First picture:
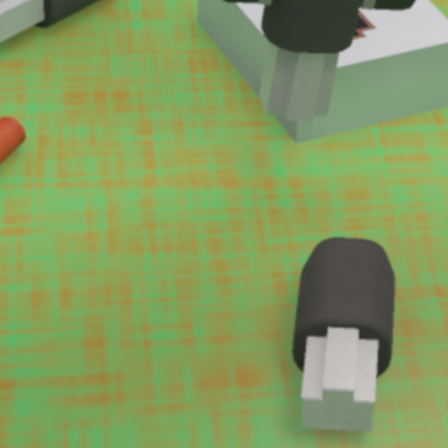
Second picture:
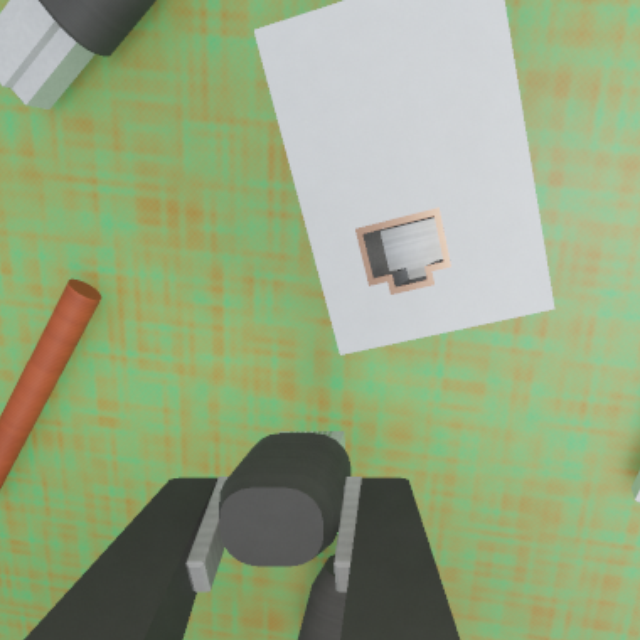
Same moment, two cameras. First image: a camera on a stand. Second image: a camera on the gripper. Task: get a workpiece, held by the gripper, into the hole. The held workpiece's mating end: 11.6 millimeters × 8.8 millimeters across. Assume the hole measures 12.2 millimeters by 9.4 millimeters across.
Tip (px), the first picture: [292, 106]
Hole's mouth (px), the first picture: [335, 24]
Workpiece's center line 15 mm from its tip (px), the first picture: [306, 36]
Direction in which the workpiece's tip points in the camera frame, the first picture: [-0.21, 0.86, 0.46]
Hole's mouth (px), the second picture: [403, 247]
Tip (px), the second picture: [313, 448]
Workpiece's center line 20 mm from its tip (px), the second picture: [295, 482]
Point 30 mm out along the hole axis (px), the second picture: [364, 259]
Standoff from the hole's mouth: 3.9 mm
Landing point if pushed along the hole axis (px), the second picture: [319, 442]
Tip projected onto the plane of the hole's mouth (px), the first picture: [292, 124]
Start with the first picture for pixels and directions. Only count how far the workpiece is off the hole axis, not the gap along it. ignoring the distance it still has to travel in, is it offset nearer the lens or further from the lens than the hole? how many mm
nearer the lens, 37.0 mm
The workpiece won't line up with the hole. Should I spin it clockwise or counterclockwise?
Spin it 13° counterclockwise.
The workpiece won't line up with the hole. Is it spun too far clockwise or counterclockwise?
It's spun 13° too far clockwise.
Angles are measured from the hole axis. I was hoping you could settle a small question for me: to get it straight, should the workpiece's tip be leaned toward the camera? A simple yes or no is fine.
No
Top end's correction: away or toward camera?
toward
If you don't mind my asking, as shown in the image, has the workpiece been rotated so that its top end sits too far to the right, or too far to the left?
Its top end sits 7° too far to the right.
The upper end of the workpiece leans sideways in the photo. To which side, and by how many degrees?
Right, 7°
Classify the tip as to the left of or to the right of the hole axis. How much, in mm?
7.5 mm left
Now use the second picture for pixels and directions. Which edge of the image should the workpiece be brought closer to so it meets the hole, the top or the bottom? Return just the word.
top
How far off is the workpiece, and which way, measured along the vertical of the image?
34.1 mm toward the bottom
